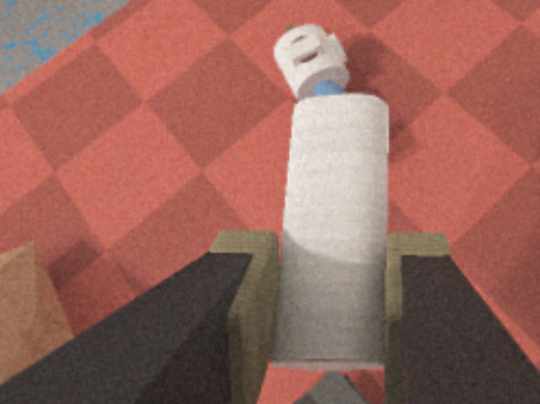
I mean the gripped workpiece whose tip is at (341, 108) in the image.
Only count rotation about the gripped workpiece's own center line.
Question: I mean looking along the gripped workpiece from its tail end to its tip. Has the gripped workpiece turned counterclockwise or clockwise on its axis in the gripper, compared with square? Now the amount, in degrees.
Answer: Counterclockwise, 12 deg
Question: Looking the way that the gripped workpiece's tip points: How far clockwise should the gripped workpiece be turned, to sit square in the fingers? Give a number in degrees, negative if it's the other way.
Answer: 12
